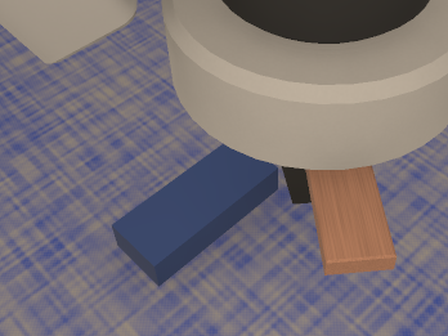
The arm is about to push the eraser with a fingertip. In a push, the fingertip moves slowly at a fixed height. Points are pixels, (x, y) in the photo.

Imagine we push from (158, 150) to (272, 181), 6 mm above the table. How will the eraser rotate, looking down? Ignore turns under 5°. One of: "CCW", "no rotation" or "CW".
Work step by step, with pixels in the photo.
In the photo, it goes mostly right.
The center of mass is at (199, 206).
The push's line passes above the center of mass.
Pushing right, above the center of mass, turns it clockwise.
Answer: CW
